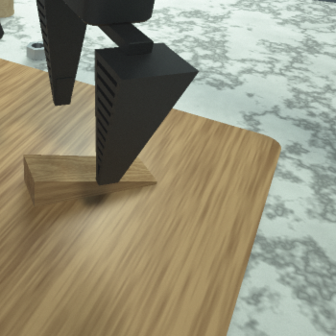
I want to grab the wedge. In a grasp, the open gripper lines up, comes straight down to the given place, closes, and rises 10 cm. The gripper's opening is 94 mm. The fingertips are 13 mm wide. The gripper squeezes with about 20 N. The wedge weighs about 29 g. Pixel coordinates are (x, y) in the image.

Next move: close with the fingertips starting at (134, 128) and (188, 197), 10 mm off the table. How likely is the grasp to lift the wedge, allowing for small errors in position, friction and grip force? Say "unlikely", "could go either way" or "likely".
unlikely
